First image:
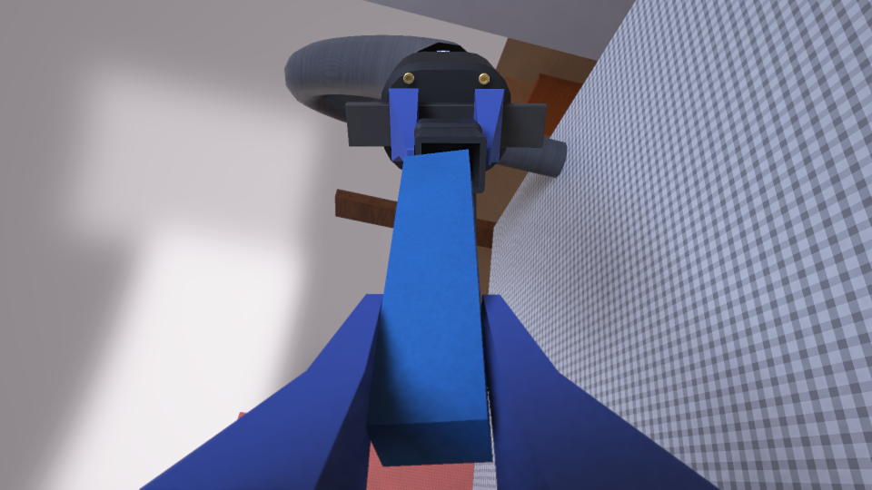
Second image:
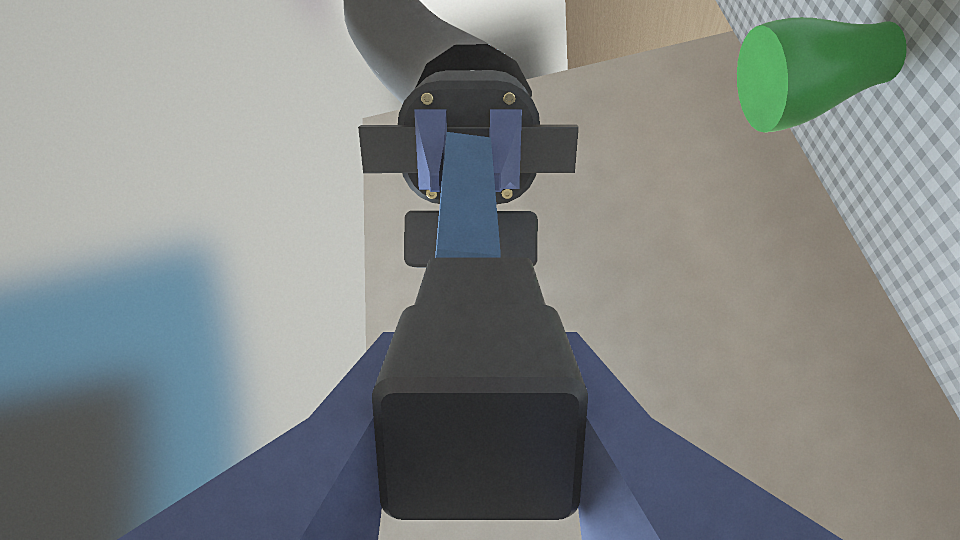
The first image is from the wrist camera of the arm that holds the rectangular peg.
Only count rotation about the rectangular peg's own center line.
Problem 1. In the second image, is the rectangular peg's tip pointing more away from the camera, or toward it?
toward

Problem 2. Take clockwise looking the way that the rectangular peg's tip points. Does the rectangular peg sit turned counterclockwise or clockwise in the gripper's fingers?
counterclockwise
